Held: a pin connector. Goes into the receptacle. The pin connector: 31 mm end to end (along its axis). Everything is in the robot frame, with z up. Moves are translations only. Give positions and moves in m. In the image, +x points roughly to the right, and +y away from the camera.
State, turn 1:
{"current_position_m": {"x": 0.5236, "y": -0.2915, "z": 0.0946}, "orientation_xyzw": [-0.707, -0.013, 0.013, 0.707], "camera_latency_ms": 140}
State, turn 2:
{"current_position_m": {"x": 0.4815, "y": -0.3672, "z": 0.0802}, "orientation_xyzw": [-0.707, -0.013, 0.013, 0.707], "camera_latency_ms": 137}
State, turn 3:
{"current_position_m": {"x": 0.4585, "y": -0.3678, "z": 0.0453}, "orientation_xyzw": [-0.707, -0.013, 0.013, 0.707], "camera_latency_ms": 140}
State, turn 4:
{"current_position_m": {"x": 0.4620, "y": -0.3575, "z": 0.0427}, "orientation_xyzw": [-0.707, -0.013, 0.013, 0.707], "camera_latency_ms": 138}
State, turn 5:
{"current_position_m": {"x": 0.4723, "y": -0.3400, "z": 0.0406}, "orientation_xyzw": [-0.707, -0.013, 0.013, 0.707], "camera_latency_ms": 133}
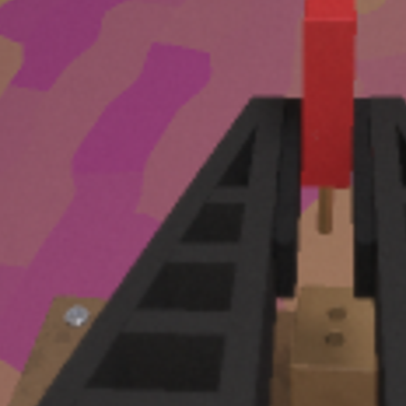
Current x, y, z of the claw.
{"x": 0.4723, "y": -0.3400, "z": 0.0406}

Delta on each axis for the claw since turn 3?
{"x": 0.0138, "y": 0.0278, "z": -0.0047}

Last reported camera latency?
133 ms

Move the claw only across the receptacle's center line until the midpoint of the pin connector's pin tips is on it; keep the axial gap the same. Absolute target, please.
{"x": 0.4740, "y": -0.3460, "z": 0.0406}
